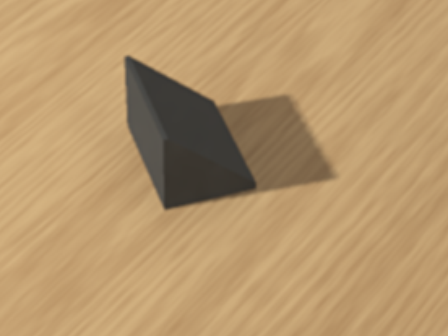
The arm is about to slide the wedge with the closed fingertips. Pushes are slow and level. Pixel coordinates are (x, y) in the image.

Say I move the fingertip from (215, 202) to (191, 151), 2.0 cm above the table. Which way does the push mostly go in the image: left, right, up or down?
up

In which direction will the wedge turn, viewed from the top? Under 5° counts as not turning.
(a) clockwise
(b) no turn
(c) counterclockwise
b
